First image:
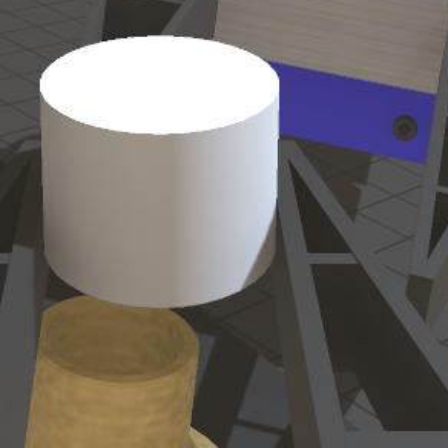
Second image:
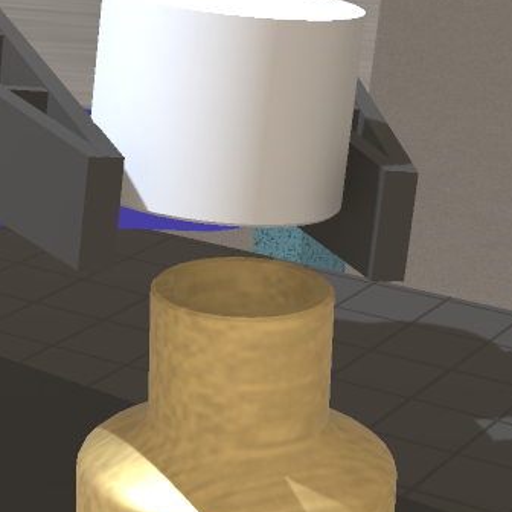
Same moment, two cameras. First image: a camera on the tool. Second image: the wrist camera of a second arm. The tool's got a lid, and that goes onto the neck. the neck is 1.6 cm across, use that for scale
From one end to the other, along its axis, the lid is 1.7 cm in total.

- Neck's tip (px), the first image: (115, 335)
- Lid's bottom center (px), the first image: (159, 245)
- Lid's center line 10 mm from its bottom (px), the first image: (159, 148)
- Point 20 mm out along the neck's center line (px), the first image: (135, 138)
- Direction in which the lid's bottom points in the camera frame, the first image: [0.00, 0.96, 0.28]
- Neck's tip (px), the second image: (242, 285)
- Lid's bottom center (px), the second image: (212, 194)
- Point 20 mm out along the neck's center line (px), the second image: (250, 60)
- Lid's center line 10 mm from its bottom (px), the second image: (225, 77)
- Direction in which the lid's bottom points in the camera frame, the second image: [-0.11, 0.97, 0.23]
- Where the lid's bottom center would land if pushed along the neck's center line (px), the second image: (209, 294)
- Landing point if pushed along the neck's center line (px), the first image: (150, 330)
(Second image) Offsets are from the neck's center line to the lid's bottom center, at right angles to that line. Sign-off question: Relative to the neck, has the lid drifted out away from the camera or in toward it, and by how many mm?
In toward the camera, 2.3 mm
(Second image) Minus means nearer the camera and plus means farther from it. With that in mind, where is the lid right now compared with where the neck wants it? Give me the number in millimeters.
-2.3 mm
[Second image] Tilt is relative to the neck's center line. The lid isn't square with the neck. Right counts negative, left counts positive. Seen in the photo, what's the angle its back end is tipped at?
-5°
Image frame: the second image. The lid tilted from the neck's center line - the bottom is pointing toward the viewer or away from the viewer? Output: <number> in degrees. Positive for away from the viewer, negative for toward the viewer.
-4
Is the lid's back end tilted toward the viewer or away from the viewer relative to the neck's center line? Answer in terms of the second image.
Away
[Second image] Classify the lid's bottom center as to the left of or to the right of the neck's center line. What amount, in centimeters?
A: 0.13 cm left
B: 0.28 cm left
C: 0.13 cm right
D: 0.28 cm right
B
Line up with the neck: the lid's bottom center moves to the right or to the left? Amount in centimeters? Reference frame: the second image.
0.28 cm right
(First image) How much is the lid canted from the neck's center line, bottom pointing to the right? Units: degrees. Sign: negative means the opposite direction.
+5
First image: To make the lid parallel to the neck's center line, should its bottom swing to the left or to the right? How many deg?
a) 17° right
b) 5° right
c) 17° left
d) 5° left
d
